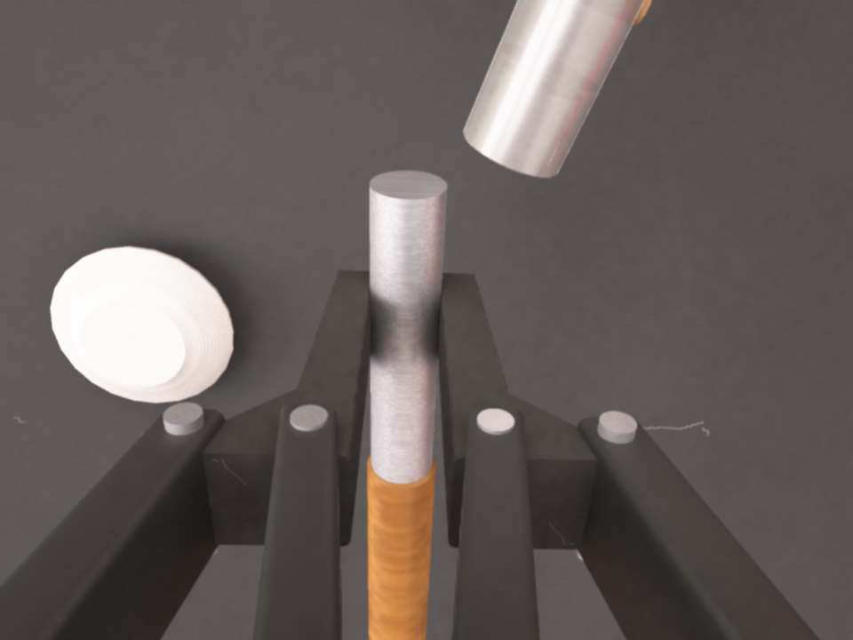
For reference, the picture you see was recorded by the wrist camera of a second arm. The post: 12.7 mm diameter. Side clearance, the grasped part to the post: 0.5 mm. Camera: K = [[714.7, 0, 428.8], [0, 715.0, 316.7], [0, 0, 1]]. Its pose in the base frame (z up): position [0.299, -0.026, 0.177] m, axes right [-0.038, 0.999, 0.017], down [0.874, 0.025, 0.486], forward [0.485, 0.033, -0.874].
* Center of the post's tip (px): (408, 184)
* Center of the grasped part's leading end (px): (510, 152)
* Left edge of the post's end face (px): (369, 182)
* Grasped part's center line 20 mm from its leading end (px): (565, 33)
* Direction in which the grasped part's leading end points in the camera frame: [-0.36, 0.78, 0.52]
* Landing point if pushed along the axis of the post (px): (507, 176)
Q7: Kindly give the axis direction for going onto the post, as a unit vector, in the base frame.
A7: [1.00, 0.00, -0.05]
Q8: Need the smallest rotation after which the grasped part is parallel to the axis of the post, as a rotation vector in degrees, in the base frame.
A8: [1, -2, 19]
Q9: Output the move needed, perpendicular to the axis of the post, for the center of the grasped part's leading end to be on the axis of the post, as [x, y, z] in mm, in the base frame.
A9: [0.3, -16.7, 4.8]
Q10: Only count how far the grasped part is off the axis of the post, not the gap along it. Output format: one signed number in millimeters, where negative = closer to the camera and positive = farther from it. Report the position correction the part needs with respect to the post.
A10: -6.1
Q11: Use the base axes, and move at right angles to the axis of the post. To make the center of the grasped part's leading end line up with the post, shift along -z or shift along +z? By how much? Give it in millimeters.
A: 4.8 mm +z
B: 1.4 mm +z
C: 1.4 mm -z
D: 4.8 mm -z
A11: A
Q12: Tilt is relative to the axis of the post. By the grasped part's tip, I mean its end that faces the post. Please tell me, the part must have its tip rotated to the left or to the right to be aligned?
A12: To the right.
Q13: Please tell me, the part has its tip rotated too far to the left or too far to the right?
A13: Too far to the left.
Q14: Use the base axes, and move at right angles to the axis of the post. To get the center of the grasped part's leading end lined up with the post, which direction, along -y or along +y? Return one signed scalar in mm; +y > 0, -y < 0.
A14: -16.7
